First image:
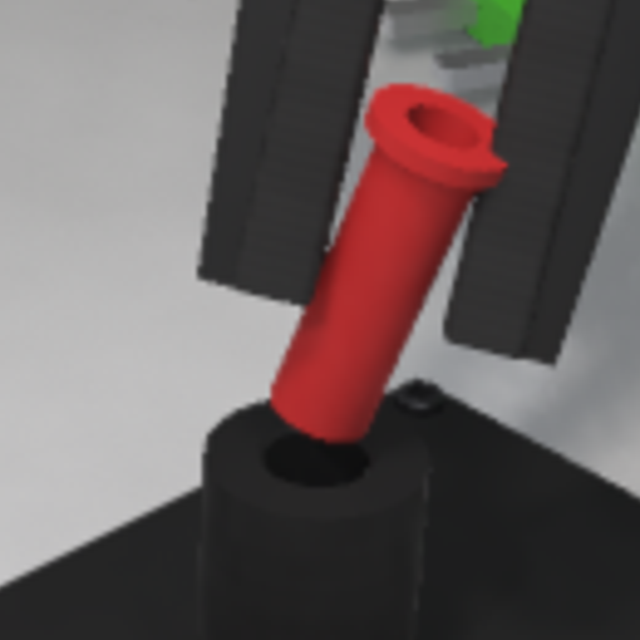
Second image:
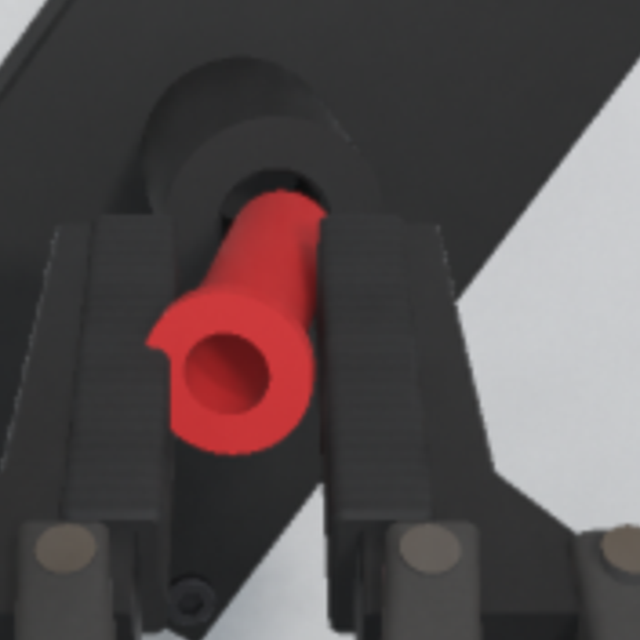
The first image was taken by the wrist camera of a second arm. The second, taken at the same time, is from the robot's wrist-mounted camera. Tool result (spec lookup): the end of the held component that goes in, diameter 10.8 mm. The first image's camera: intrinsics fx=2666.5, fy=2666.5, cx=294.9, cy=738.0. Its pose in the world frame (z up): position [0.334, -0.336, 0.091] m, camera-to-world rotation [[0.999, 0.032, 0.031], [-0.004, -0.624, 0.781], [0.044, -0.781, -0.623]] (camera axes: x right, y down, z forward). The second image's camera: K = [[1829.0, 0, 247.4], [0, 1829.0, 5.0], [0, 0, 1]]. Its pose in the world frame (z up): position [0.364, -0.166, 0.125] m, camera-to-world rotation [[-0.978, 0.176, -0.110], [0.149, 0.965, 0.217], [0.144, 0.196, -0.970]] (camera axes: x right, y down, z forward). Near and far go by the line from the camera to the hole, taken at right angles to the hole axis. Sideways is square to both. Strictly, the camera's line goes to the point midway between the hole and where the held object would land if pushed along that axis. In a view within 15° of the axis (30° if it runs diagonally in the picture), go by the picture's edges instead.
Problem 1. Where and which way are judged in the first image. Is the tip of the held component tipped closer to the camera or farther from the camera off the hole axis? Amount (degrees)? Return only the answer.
1° farther
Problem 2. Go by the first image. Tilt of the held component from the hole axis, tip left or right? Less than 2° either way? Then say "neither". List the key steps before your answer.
Tip at [319, 408]
30 mm back along its center line: [428, 161]
If it were straight, that would be at [334, 139]
The difference has a component of 94.5 px right
At about 10.45 px/mm, that's 94.5 / 10.45 = 9.0 mm
Its rear end leans asin(9.0 / 30) = 17° that way, so its tip points left
Answer: left
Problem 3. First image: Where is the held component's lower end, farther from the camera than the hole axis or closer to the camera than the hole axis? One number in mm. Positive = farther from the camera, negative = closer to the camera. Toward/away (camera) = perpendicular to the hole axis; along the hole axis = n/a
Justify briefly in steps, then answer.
The first image: tip at [319, 408], hole at [316, 454]
The second image: tip at [283, 241], hole at [274, 224]
Let g be the gap along the axis, d the offset away from the first image's camera, and s the offset to the right in the first image
s ≈ 0.0 mm
In the first image it looks 4.8 mm out along the axis: 0.84 g + 0.54 d = 4.8
In the second image it looks 2.0 mm out along the axis: 0.35 g + 0.88 d - 0.31 s = 2.0
Solving: g = 5.7 mm, d = 0.0 mm
Answer: 0.0
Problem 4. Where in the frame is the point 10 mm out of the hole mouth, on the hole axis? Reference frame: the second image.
[290, 255]
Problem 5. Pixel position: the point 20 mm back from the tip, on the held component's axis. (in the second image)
[252, 313]
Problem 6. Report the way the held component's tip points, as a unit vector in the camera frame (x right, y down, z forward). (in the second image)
[0.16, -0.21, 0.96]
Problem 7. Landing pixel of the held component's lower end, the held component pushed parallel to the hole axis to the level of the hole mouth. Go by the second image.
[274, 224]
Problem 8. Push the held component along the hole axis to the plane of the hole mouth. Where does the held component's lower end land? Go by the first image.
[316, 454]
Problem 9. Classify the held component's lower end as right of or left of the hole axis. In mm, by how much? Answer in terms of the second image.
0.0 mm
